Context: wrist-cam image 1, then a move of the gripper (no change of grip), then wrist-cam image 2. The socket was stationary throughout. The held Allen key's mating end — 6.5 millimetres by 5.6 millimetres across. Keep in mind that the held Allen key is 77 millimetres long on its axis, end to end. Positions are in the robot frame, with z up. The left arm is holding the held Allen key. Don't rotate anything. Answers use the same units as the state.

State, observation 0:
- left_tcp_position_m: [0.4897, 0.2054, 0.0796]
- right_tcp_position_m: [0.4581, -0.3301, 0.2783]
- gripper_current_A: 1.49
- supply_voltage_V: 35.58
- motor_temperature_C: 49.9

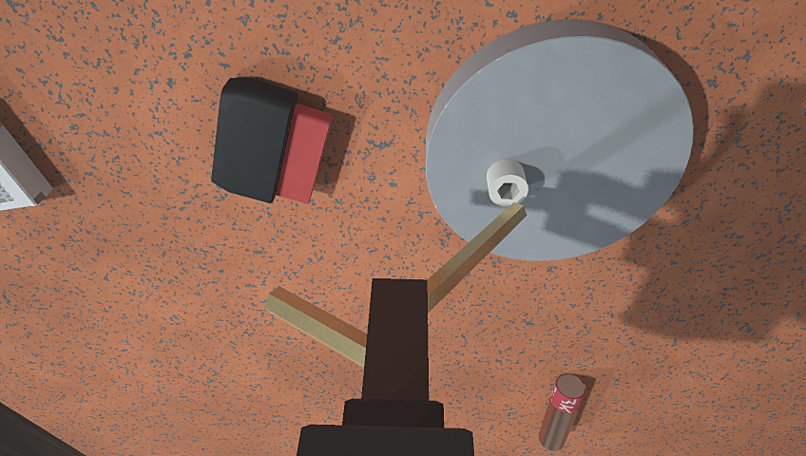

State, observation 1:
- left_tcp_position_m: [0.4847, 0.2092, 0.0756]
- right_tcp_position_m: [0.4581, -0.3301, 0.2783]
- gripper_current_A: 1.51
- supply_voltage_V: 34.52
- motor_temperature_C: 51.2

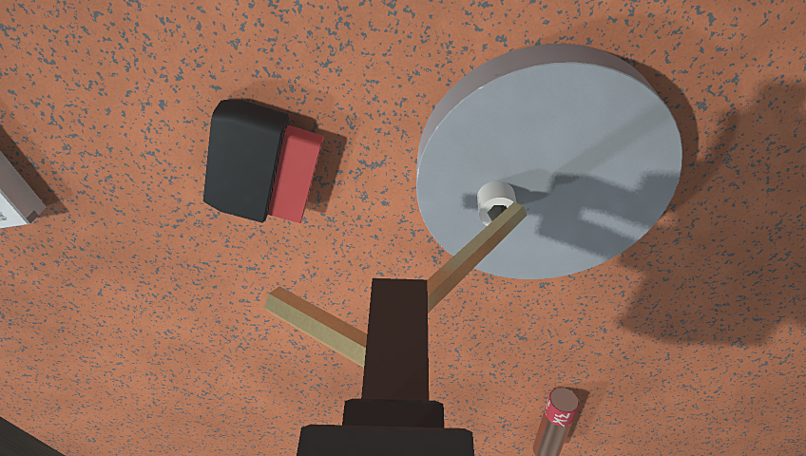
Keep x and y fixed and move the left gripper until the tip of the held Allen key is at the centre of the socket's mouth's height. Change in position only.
[0.0000, 0.0000, -0.0016]

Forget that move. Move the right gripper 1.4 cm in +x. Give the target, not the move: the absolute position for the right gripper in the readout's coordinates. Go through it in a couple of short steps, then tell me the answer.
Now at [0.4581, -0.3301, 0.2783]
Move by [0.0140, 0.0000, 0.0000]
x: 0.4581 + 0.0140 = 0.4721
y: -0.3301 + 0.0000 = -0.3301
z: 0.2783 + 0.0000 = 0.2783
Final answer: [0.4721, -0.3301, 0.2783]
